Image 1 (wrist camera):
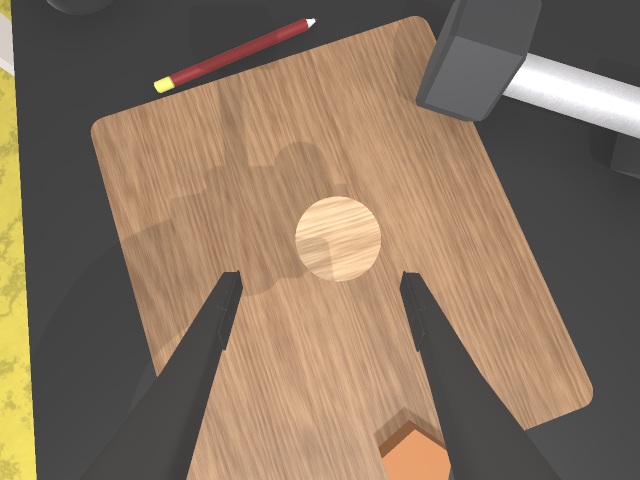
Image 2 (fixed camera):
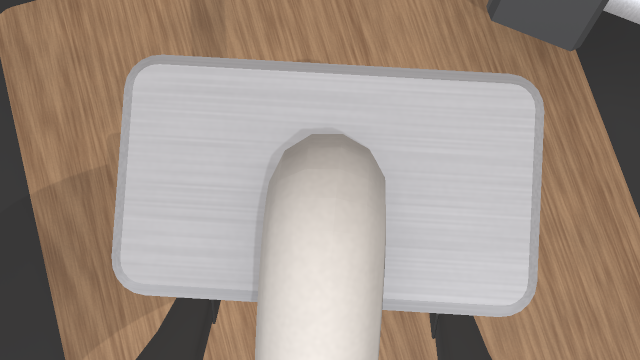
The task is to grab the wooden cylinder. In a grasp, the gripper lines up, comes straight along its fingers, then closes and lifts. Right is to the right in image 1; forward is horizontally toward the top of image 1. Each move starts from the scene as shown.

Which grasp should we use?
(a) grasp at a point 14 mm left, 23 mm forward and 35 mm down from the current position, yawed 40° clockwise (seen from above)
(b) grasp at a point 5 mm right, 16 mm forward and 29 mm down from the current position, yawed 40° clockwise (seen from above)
(b)

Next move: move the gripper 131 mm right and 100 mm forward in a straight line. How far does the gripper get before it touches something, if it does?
About 28 mm

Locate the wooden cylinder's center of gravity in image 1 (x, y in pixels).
[334, 248]

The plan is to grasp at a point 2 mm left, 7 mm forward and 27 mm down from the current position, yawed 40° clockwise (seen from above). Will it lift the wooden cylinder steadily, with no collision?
No.

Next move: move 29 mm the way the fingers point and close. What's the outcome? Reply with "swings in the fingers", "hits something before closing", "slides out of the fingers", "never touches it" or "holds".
holds

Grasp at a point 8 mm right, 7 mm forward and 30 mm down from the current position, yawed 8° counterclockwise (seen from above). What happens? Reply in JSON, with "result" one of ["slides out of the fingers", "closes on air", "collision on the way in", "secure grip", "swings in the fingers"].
{"result": "secure grip"}
